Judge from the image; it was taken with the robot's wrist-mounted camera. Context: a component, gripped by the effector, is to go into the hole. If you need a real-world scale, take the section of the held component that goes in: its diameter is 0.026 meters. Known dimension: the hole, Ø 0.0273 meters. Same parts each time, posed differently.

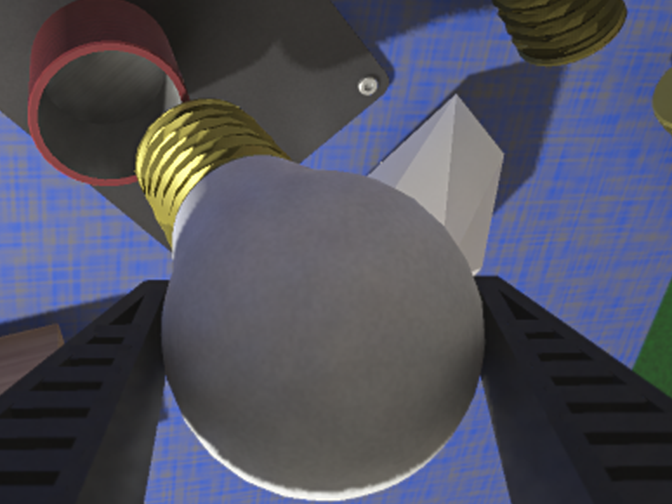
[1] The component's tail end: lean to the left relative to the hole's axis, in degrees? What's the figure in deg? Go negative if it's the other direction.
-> -9

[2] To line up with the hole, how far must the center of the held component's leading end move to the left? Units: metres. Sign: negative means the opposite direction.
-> 0.0142

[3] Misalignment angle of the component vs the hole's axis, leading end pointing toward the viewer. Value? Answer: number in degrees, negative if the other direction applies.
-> 2

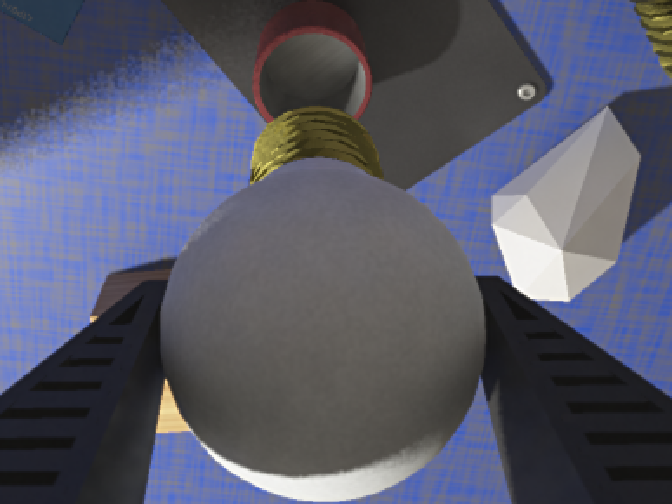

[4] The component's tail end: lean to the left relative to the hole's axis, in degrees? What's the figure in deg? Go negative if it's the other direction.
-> 0

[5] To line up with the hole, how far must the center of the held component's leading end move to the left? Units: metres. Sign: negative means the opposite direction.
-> 0.0000

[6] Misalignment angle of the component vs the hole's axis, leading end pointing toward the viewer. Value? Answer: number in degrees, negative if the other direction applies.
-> 0

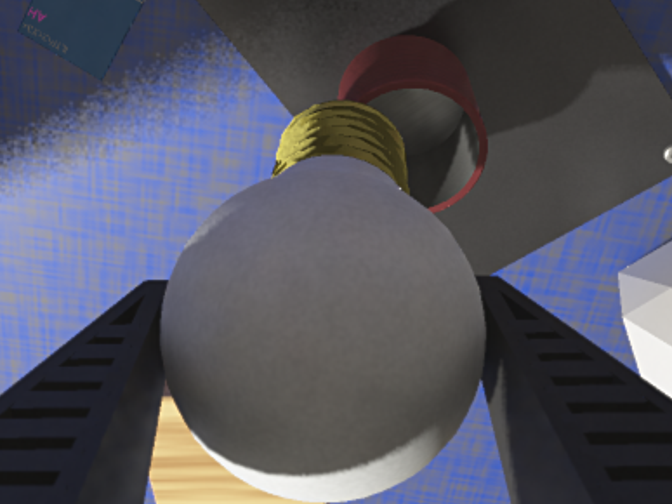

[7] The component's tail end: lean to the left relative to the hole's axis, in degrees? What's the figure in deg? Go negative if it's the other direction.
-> 1

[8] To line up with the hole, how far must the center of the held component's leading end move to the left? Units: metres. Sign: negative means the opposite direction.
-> -0.0135

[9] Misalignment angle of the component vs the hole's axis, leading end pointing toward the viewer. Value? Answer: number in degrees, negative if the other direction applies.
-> 0

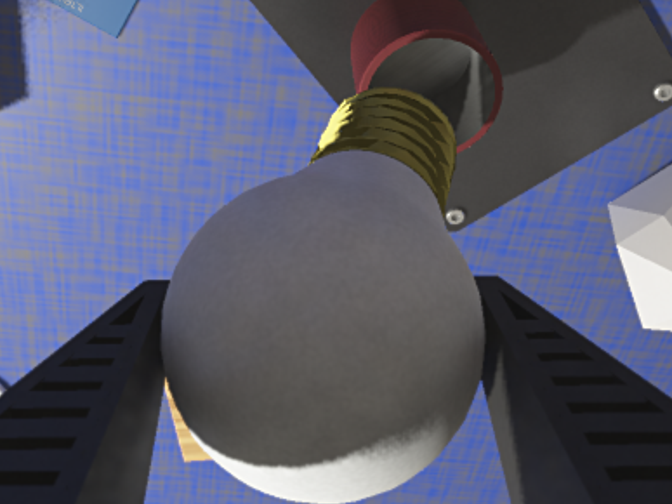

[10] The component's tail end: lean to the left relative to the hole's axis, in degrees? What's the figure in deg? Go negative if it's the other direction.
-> 16

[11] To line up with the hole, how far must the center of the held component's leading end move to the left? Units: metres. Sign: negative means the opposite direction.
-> -0.0097

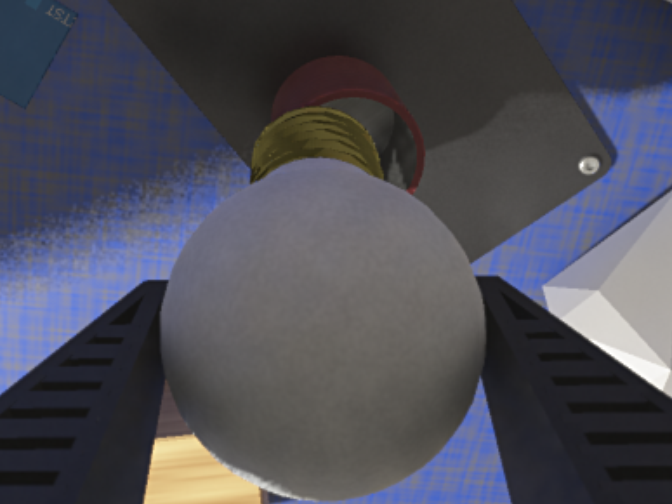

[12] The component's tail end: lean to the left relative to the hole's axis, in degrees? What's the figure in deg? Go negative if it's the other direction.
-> 5

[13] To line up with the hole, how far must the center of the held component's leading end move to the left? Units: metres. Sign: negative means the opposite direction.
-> -0.0069

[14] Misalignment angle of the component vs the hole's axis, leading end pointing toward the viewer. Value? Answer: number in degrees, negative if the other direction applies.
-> 3

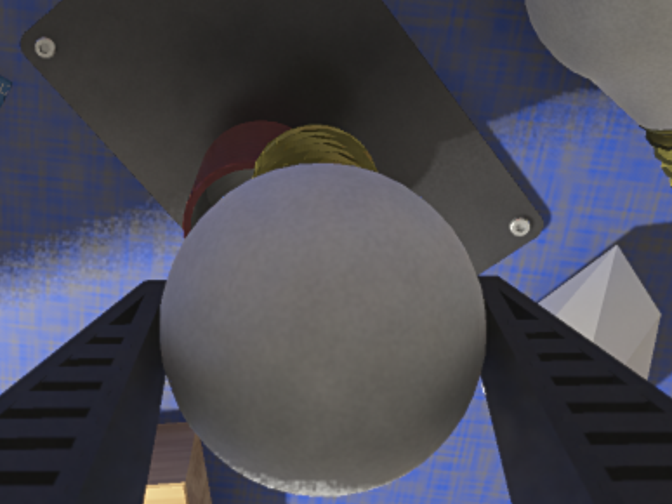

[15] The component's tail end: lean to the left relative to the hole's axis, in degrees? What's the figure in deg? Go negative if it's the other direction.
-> 0

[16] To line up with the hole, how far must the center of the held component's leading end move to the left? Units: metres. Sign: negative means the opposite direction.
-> 0.0118

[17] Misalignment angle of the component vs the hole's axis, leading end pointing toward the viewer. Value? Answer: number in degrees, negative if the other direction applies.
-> 0

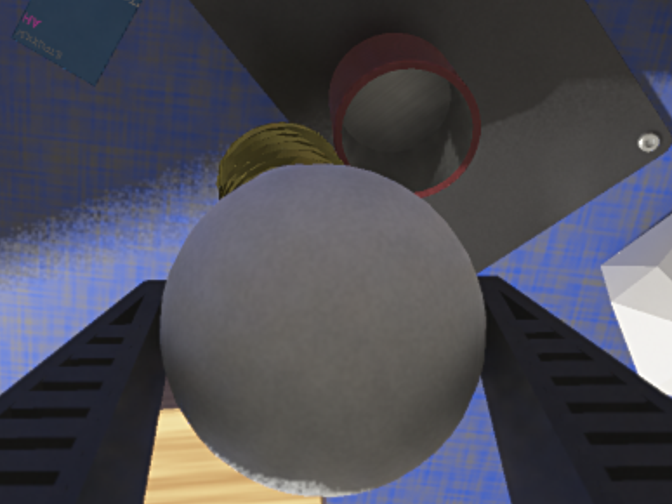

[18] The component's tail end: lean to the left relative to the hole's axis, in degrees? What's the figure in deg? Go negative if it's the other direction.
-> -8

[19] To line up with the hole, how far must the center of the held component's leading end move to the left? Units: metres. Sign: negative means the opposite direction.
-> -0.0272
